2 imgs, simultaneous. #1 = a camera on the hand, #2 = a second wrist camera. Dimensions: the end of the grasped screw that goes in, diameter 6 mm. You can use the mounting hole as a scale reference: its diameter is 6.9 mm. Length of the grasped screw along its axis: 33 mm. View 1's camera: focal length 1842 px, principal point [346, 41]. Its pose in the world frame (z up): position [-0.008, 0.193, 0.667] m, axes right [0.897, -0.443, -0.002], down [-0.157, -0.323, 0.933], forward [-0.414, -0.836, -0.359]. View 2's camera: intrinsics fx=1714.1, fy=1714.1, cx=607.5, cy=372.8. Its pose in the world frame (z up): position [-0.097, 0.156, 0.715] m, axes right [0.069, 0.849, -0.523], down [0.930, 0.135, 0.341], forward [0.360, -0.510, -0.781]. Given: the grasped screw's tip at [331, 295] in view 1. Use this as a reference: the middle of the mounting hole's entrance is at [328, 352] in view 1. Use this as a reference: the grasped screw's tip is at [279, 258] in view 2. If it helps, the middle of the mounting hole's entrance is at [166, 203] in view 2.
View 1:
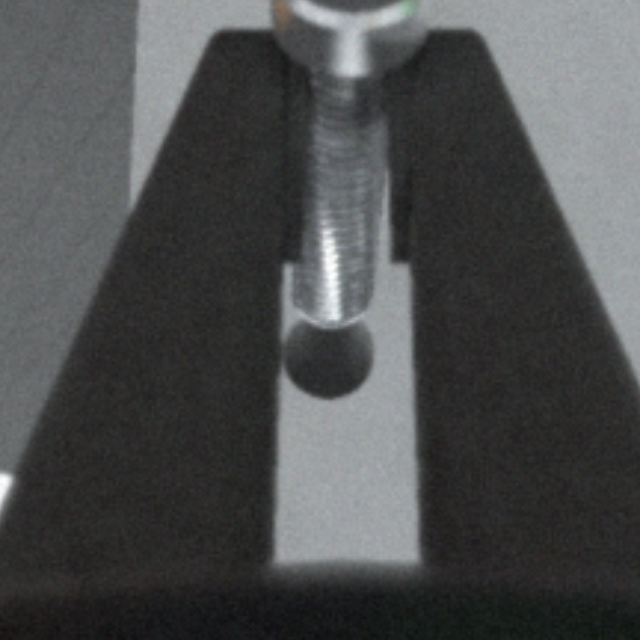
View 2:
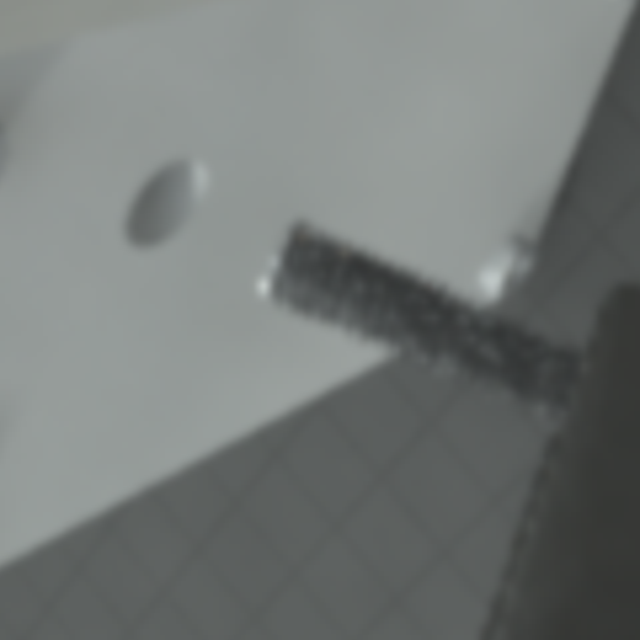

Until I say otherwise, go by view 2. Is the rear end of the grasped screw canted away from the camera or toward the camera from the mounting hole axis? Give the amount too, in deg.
away, 16.8 deg
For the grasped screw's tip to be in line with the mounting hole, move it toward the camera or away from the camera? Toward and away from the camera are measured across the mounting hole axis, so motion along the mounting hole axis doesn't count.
toward
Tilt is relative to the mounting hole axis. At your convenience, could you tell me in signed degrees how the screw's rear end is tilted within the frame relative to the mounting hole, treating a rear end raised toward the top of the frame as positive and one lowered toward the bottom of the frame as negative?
+13.6°
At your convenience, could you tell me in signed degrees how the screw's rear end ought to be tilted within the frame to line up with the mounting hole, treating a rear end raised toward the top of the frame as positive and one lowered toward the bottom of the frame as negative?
-13.6°
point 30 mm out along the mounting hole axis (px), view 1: [345, 248]
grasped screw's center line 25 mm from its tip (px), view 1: [346, 54]
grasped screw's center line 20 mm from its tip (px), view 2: [563, 383]
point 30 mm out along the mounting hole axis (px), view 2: [519, 473]
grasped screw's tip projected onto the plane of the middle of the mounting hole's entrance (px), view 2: [193, 193]
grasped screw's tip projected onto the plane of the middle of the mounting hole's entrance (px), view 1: [327, 319]
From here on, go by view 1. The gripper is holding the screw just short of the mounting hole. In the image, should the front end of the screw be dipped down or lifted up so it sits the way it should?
up
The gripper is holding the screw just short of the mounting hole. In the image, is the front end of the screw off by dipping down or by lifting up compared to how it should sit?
down
